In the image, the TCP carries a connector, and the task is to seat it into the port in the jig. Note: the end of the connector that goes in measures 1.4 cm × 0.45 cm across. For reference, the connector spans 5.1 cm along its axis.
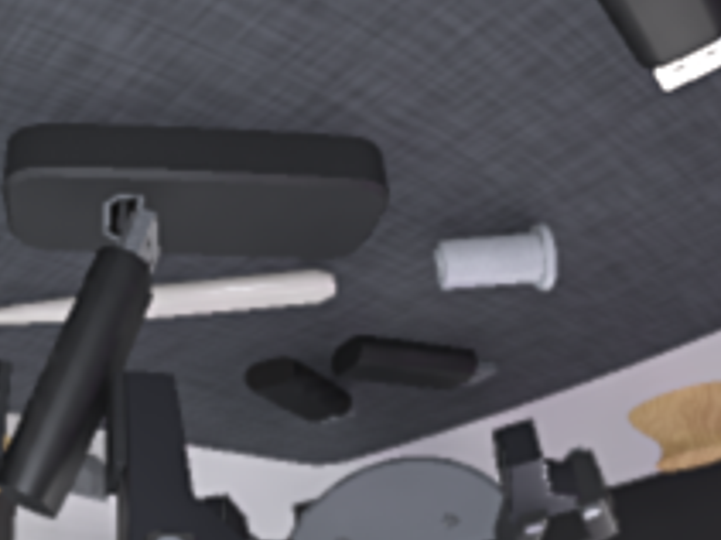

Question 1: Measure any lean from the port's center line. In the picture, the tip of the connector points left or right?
right

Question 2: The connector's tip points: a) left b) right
b

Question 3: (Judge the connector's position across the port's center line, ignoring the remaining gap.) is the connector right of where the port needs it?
yes

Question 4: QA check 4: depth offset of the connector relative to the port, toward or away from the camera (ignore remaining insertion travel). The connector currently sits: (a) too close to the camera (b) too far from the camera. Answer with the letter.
a

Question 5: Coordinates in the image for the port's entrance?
[122, 218]

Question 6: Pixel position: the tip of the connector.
[145, 230]

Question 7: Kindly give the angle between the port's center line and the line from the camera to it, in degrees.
60 degrees

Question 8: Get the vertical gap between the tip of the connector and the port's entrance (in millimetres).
5 mm

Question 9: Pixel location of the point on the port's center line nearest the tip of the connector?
[122, 244]

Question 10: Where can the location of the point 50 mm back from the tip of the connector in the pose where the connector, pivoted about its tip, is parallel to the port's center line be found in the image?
[142, 522]
